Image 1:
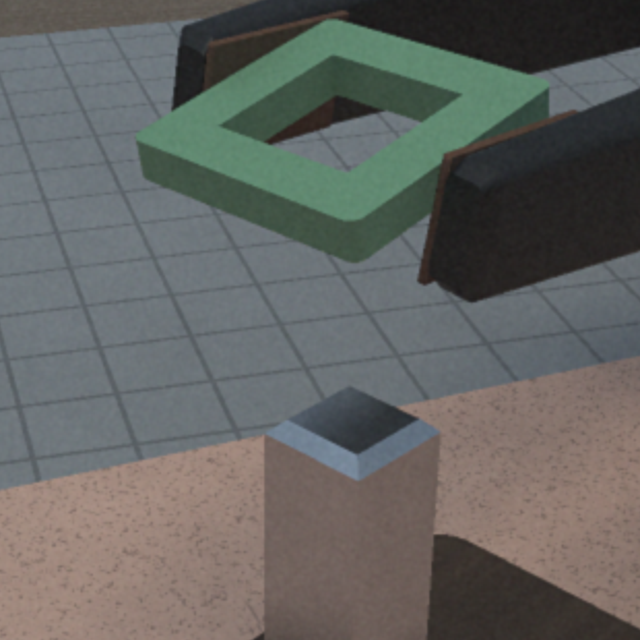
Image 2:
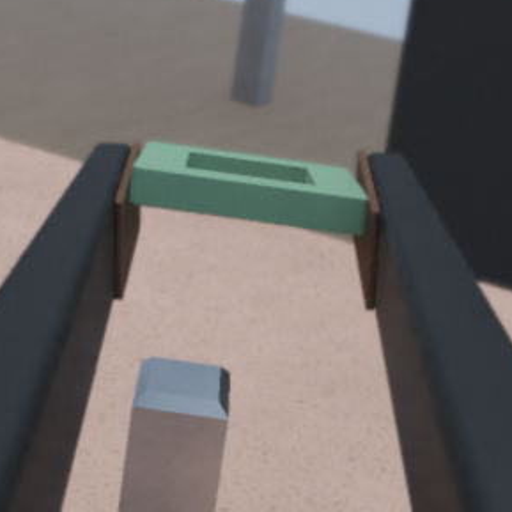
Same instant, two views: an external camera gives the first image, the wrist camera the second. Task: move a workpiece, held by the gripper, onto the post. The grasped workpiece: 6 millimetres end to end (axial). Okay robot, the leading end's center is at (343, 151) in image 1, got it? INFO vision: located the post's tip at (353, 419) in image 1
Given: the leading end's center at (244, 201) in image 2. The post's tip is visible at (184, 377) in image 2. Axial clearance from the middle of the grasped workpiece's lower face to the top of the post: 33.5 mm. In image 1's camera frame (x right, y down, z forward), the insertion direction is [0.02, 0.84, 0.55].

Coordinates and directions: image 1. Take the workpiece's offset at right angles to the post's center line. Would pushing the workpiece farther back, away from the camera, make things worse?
Yes
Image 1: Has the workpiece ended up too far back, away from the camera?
Yes
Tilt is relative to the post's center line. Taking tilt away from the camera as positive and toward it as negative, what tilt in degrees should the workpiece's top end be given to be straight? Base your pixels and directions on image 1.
+7.8°
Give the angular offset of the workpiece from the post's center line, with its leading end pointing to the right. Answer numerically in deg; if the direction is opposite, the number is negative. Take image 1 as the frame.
6.4
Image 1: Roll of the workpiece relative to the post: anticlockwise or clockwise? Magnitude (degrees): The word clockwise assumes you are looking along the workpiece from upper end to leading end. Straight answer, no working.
0.0°
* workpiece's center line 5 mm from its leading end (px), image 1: (340, 114)
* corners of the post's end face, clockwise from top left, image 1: (286, 419), (349, 385), (419, 418), (357, 455)
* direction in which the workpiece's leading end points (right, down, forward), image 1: [0.14, 0.75, 0.64]
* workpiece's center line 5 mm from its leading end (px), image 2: (248, 170)
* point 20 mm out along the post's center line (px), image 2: (200, 267)
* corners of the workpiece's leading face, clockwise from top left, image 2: (144, 171), (341, 199), (366, 237), (127, 204)
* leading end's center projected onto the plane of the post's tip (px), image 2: (216, 391)
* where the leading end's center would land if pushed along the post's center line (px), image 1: (336, 395)
